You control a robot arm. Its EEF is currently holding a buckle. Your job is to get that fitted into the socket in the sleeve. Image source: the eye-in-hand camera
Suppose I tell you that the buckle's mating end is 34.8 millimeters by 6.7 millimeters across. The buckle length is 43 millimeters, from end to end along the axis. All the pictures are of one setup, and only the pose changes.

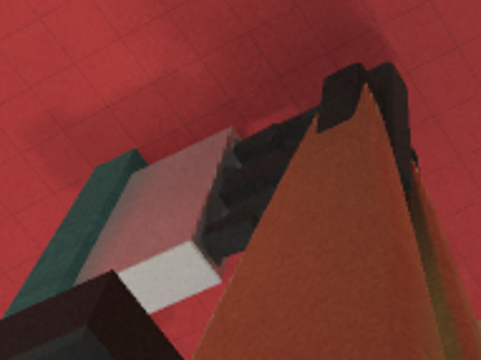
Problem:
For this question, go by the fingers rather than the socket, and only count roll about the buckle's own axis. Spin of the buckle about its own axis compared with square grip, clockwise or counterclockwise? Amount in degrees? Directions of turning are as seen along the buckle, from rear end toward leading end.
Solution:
0°
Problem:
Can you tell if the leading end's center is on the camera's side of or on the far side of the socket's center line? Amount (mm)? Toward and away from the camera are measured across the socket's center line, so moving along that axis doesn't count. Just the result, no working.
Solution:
camera's side, 0.4 mm
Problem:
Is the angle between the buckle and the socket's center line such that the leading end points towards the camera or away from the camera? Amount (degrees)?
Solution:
0°
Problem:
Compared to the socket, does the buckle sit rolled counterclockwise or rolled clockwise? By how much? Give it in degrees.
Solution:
0°
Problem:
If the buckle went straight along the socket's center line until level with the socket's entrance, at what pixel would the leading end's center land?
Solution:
(227, 196)

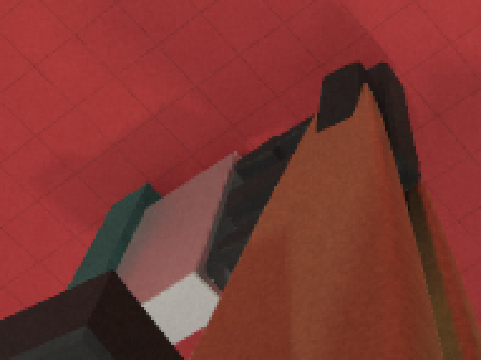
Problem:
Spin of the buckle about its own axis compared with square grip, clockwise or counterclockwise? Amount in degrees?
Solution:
0°
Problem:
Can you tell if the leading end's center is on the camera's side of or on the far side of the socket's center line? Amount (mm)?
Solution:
camera's side, 1.8 mm
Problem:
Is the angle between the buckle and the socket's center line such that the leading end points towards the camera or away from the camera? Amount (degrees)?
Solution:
towards, 6°
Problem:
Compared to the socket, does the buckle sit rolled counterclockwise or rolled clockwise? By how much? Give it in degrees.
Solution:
0°
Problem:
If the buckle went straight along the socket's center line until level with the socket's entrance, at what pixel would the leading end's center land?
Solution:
(227, 217)

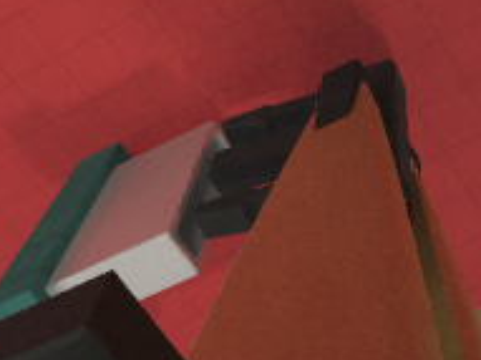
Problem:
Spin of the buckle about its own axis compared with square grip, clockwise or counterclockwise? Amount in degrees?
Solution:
counterclockwise, 3°
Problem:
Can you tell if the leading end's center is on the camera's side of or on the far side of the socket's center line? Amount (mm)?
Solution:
camera's side, 1.4 mm
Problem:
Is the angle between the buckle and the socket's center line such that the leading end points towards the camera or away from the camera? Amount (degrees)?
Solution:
towards, 4°
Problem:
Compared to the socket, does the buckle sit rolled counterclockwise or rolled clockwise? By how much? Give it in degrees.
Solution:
counterclockwise, 3°
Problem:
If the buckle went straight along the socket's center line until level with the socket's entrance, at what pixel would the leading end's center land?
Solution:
(201, 181)

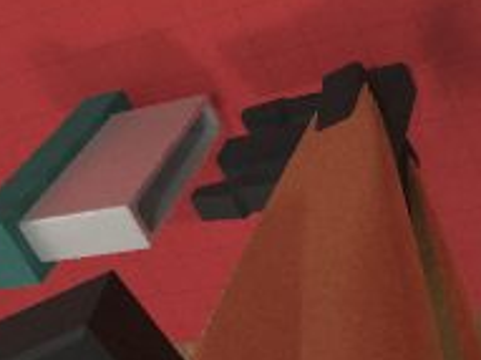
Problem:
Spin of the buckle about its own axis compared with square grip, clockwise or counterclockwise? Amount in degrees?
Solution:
clockwise, 1°
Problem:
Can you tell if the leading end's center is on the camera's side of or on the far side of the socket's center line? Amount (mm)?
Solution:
far side, 2.6 mm
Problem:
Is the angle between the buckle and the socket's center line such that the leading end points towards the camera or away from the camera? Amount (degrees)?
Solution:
away, 1°
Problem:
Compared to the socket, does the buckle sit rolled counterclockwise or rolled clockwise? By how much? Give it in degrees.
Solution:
0°
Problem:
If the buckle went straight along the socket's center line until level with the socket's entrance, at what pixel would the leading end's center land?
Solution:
(189, 167)

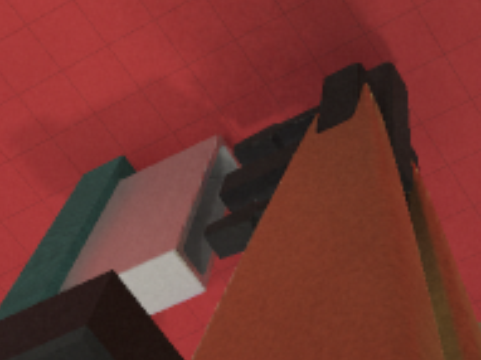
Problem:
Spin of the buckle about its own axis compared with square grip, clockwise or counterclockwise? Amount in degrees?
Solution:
0°
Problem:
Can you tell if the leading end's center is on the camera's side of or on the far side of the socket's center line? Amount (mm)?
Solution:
0.0 mm
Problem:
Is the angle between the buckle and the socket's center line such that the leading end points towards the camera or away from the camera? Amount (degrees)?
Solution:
0°
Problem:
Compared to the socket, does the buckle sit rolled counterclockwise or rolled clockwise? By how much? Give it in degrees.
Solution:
0°
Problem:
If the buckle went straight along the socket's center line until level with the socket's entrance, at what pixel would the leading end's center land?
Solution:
(213, 203)

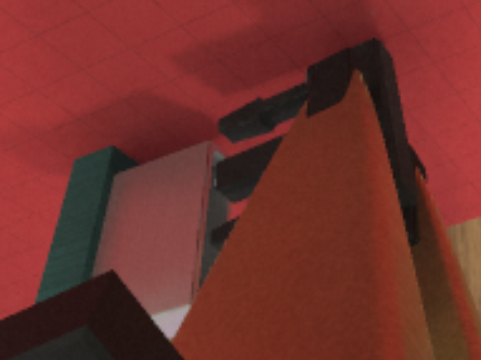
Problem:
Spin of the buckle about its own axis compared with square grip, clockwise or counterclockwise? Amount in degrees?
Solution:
counterclockwise, 21°
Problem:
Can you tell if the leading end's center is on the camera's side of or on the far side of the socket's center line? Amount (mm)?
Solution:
camera's side, 7.8 mm
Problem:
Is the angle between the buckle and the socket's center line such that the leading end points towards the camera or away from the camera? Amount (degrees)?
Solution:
towards, 2°
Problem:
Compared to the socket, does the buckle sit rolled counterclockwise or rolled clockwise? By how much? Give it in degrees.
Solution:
clockwise, 1°
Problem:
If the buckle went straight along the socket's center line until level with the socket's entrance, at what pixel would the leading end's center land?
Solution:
(189, 195)

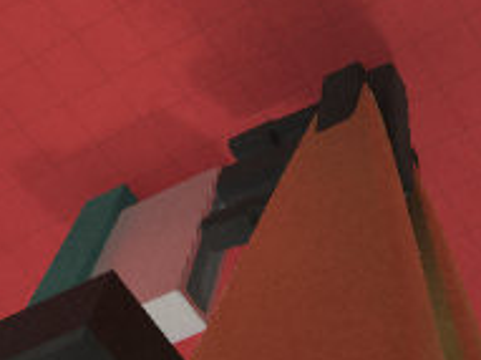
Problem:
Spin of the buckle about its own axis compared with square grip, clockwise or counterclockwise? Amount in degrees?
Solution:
0°
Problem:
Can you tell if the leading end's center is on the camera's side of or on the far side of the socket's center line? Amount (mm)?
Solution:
camera's side, 6.3 mm
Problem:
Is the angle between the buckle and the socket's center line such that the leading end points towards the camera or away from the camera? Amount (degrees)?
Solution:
towards, 2°
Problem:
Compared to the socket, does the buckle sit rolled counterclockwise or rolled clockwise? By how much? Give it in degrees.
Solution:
clockwise, 1°
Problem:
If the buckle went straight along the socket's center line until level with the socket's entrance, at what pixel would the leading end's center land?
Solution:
(188, 206)

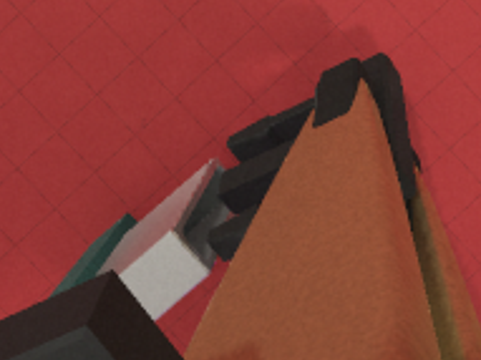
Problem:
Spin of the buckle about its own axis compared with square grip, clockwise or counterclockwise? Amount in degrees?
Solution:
counterclockwise, 8°
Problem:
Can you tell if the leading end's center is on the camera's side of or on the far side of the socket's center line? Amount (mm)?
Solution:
far side, 0.3 mm
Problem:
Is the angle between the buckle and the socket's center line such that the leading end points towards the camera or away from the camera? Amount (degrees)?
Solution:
away, 6°
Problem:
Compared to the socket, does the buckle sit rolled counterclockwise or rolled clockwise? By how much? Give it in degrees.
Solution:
counterclockwise, 19°
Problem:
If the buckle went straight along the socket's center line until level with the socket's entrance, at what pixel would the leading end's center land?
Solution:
(213, 205)
